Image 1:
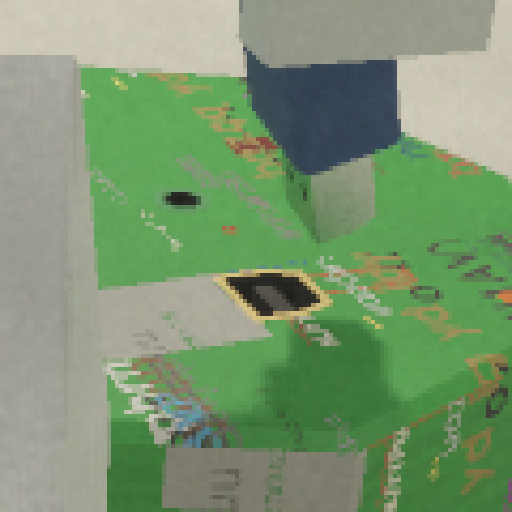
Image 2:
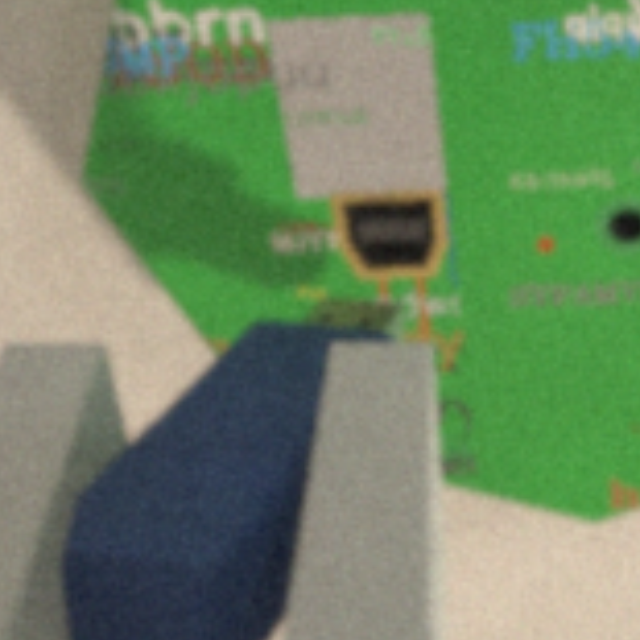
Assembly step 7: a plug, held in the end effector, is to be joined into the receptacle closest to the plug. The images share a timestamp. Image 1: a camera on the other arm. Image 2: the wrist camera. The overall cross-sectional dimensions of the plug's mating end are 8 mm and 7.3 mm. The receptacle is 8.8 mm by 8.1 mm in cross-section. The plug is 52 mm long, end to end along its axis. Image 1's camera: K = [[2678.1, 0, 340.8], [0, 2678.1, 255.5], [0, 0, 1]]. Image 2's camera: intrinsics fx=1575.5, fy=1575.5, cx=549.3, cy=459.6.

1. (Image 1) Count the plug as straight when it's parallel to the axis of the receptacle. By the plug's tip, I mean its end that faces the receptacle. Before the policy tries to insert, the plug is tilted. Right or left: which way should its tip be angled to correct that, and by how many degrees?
Left, 9.4 degrees
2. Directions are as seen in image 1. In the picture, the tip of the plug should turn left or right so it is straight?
left
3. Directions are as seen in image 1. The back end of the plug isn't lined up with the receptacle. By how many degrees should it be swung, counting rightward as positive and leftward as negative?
+9.4°
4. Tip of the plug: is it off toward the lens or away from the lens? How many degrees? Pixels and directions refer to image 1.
Away from the lens, 17.5°
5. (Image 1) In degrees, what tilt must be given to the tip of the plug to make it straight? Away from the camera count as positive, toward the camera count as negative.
-17.5°
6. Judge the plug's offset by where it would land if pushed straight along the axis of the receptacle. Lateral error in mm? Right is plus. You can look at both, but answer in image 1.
5.1 mm
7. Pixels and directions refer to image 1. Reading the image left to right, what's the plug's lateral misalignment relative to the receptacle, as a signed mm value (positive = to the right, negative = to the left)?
+5.1 mm
